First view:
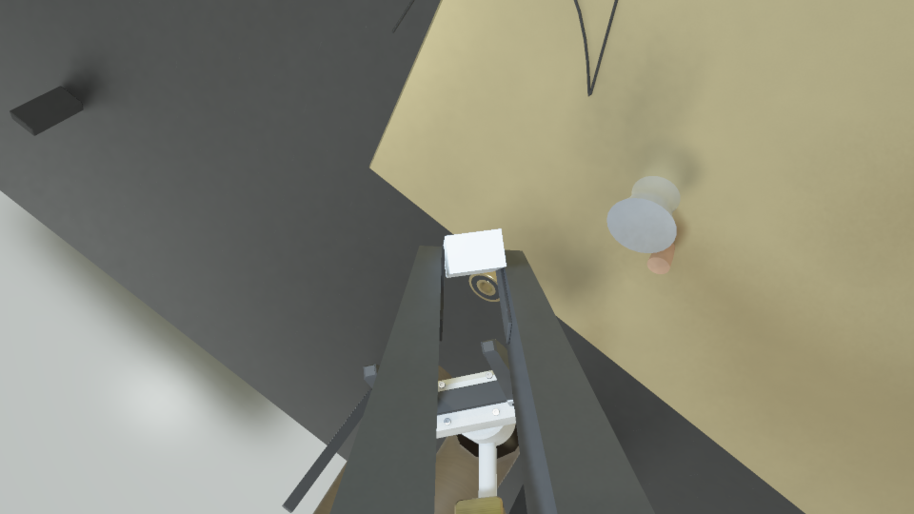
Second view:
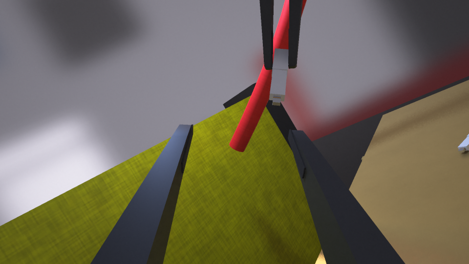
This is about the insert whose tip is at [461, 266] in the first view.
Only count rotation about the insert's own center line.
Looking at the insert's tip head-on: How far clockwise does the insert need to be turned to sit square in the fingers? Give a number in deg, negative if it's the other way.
-10
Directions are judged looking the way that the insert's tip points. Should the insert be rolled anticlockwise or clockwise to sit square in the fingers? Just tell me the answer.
clockwise
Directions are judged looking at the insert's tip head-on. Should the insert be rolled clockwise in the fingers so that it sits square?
no
